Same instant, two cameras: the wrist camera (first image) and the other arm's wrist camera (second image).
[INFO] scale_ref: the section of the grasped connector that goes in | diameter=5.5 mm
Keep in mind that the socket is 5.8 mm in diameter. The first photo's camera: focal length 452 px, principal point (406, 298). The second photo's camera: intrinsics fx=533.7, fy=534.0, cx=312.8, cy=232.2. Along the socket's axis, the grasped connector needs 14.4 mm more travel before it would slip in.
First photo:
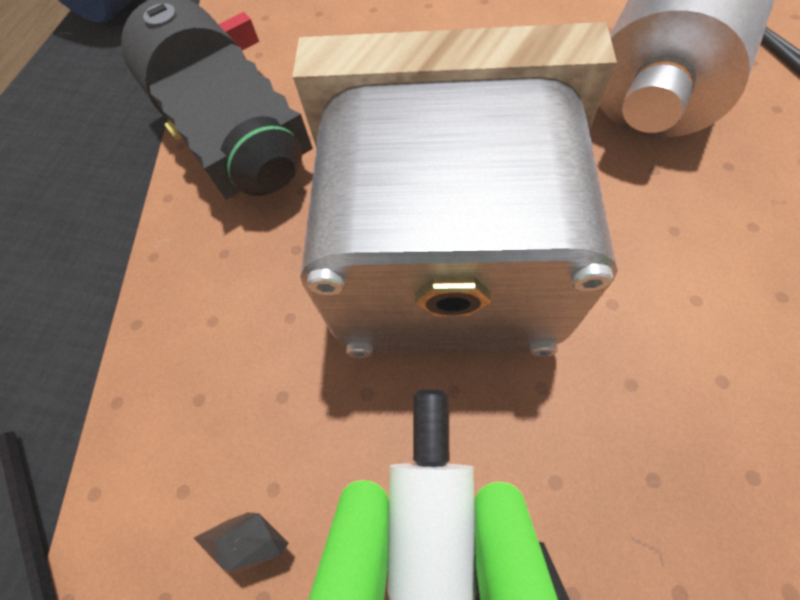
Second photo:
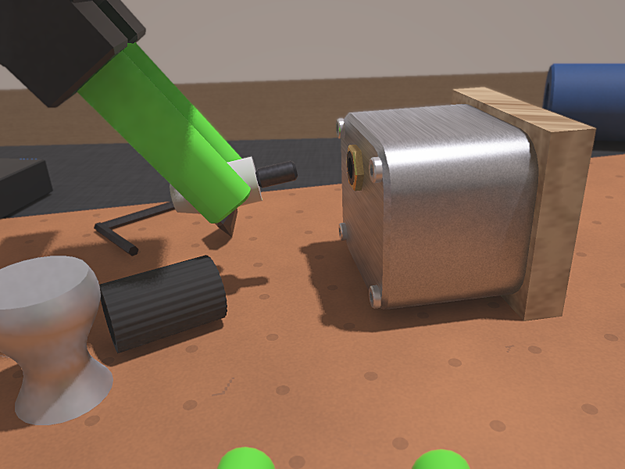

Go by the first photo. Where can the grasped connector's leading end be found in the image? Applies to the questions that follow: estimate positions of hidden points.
(431, 390)
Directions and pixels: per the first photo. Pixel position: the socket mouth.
(453, 304)
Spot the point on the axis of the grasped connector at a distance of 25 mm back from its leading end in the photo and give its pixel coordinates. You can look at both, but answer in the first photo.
(431, 573)
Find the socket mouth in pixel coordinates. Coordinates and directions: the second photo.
(350, 168)
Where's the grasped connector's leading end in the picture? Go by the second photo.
(296, 169)
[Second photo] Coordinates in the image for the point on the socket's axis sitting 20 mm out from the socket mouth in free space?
(276, 174)
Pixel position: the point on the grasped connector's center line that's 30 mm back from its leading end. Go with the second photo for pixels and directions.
(188, 194)
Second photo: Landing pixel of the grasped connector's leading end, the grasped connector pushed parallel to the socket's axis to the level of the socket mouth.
(347, 165)
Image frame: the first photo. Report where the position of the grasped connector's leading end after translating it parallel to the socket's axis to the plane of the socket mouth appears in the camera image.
(430, 305)
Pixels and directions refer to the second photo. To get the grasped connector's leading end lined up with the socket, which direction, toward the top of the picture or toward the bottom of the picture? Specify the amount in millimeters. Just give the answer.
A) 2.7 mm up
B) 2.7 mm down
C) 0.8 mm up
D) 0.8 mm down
D
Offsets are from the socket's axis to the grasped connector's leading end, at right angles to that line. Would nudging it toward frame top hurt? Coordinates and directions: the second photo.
Yes
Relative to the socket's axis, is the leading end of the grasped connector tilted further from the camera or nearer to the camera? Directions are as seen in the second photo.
Nearer
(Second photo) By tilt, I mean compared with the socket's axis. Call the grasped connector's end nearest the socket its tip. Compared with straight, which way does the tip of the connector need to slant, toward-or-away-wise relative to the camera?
Away from the camera
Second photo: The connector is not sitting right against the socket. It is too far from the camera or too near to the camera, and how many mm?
Too far from the camera, by 3.7 mm.
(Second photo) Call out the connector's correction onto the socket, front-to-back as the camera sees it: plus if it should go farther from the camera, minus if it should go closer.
-3.7 mm
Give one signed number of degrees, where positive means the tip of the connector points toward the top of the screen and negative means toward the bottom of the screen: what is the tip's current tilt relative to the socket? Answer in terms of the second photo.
8
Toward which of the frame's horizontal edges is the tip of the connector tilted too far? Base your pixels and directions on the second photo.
Toward the top edge
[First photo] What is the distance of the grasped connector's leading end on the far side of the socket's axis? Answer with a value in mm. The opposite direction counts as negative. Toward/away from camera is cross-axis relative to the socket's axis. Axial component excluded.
0.3
